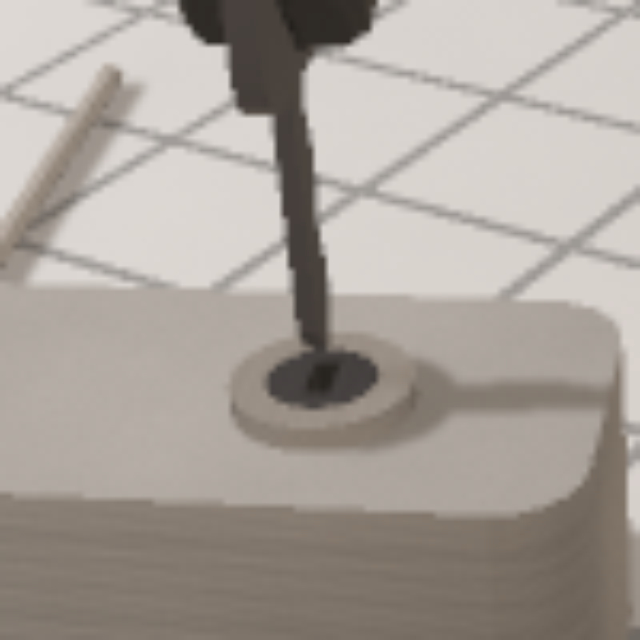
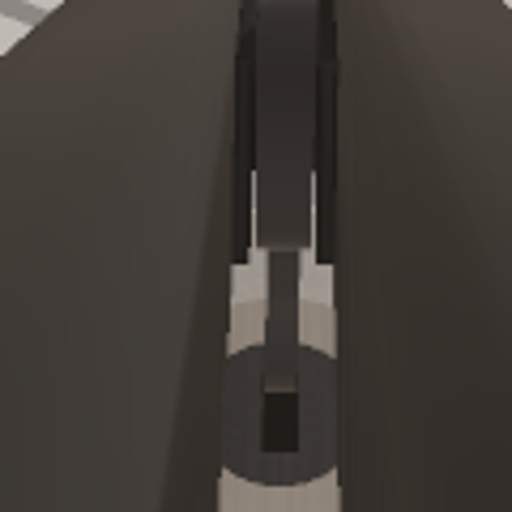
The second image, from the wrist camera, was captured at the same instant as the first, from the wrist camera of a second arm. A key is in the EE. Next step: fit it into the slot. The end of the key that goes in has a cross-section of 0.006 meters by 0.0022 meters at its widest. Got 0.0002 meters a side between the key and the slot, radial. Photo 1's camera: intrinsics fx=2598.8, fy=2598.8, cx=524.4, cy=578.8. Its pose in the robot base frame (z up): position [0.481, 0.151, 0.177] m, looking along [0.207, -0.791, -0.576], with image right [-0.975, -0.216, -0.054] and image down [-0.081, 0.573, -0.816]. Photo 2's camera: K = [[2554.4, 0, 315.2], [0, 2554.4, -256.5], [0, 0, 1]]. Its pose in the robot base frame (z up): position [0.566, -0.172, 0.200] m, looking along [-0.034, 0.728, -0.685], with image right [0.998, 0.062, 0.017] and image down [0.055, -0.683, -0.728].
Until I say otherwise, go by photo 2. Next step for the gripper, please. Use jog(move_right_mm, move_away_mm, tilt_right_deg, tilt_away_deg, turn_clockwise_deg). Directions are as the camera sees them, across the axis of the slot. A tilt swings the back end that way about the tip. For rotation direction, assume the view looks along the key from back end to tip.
jog(0.0, 0.1, 0, 0, 0)
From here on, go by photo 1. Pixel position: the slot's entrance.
(322, 378)
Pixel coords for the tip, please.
(317, 344)
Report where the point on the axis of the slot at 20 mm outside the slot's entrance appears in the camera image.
(302, 206)
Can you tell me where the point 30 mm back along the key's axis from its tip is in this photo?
(286, 76)
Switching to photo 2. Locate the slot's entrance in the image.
(279, 412)
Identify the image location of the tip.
(281, 381)
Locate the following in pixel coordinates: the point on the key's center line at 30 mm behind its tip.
(285, 115)
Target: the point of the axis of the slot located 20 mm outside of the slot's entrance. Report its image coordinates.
(282, 247)
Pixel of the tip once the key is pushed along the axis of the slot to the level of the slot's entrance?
(280, 413)
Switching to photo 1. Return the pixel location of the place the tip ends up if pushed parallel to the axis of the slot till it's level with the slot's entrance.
(321, 378)
